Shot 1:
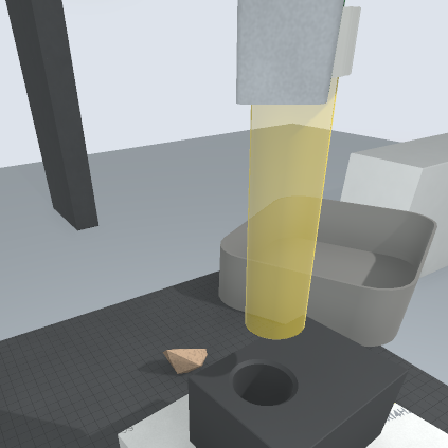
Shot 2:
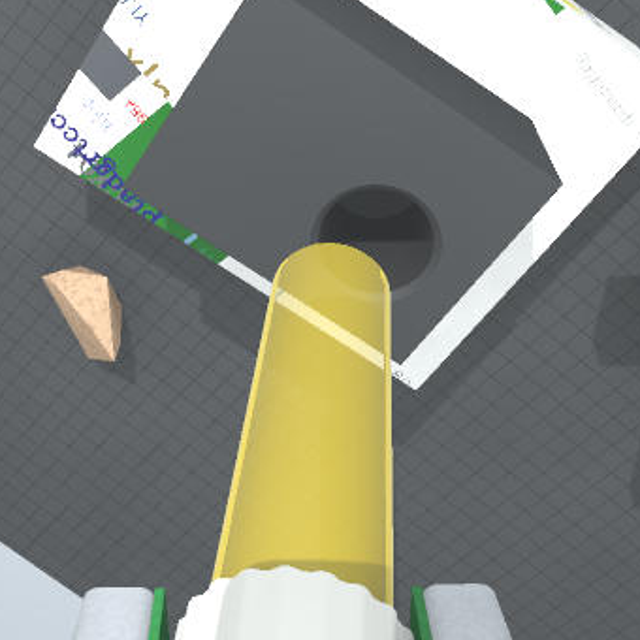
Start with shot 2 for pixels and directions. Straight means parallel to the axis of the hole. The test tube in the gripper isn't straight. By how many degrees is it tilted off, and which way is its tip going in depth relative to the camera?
3°, tip toward the camera
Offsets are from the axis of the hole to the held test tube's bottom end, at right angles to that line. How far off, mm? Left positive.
8.6 mm
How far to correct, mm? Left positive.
-8.6 mm
